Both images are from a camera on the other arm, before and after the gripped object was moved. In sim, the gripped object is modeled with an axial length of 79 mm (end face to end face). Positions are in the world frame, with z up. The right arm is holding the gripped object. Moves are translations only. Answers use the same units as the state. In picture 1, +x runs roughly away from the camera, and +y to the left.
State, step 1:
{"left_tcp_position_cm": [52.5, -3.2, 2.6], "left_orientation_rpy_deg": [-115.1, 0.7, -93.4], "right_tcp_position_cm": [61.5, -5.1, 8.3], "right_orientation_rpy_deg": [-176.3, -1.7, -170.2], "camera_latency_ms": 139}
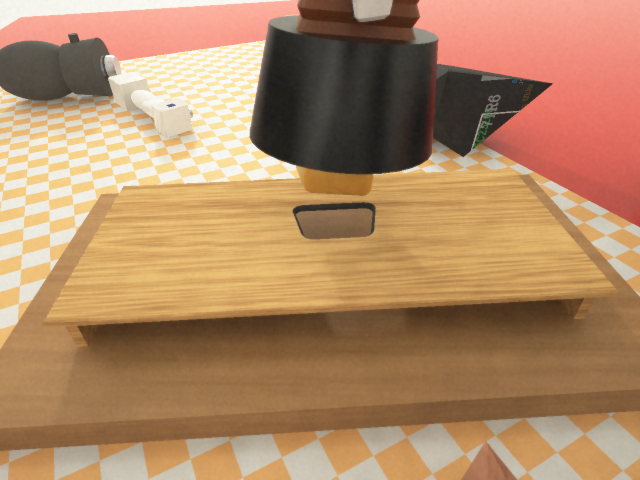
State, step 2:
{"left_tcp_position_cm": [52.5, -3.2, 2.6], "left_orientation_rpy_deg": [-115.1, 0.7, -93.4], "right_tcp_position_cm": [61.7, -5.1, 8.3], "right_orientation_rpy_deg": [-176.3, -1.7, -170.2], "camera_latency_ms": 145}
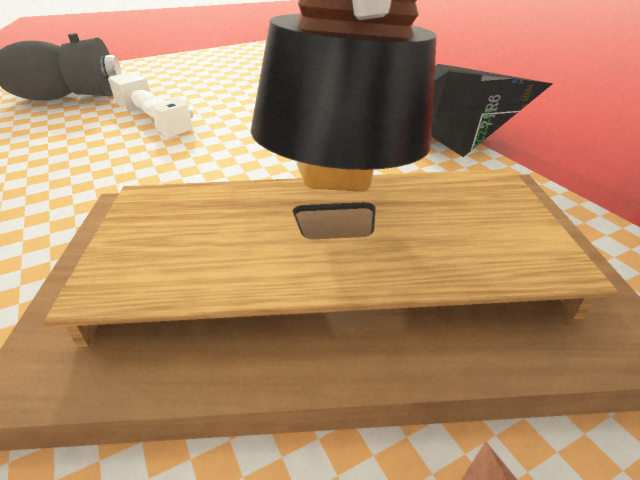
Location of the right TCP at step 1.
[61.5, -5.1, 8.3]
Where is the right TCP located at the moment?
[61.7, -5.1, 8.3]
